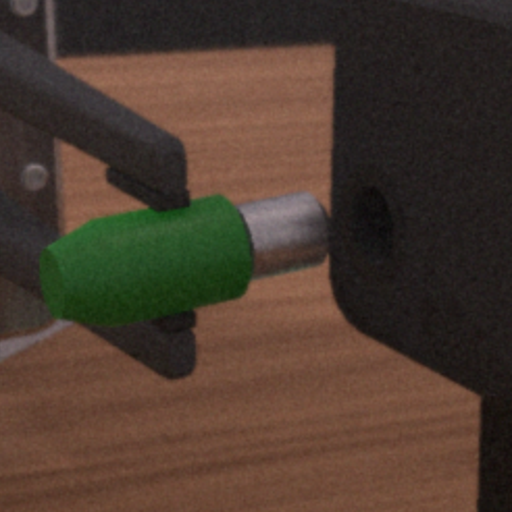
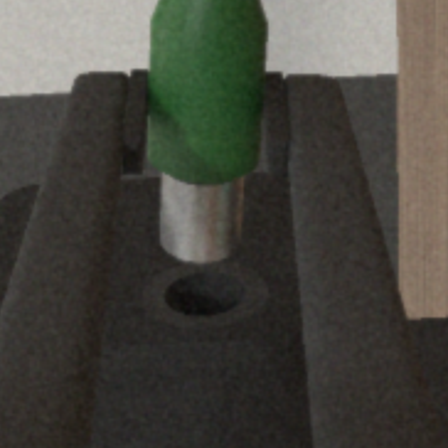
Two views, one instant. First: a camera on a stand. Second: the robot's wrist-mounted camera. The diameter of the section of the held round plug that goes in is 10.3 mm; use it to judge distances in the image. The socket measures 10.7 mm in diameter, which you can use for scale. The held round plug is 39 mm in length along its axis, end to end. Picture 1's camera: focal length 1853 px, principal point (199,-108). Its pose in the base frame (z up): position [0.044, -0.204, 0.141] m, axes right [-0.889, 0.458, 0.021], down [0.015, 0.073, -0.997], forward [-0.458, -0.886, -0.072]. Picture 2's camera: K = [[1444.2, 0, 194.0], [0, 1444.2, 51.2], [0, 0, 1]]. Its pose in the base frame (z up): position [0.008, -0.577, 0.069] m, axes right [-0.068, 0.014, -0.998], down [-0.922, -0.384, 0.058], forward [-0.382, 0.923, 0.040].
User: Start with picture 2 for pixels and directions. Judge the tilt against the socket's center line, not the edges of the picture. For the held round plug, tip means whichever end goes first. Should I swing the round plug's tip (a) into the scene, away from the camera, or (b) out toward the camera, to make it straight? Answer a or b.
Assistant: b

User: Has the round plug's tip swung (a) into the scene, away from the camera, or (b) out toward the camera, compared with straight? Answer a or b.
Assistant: a

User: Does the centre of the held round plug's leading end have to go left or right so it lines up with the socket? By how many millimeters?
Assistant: right, 0.2 mm

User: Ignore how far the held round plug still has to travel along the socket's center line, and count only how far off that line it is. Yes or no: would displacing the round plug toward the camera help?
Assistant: No

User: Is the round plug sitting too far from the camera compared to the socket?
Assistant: No
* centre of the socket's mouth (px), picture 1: (372,224)
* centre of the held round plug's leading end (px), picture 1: (319,226)
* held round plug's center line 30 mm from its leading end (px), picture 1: (115,270)
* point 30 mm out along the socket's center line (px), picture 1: (176,247)
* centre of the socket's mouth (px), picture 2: (204,294)
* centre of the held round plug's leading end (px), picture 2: (199,249)
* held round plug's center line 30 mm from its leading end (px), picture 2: (208,36)
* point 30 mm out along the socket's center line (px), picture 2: (188,84)
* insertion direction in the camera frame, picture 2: [0.07, 0.92, 0.38]
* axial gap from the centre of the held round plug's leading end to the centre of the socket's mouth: 7.5 mm
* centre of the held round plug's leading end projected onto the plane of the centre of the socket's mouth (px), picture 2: (203,299)
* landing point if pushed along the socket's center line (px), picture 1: (366,221)

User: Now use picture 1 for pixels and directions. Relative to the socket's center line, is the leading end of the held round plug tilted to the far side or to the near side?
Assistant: near side
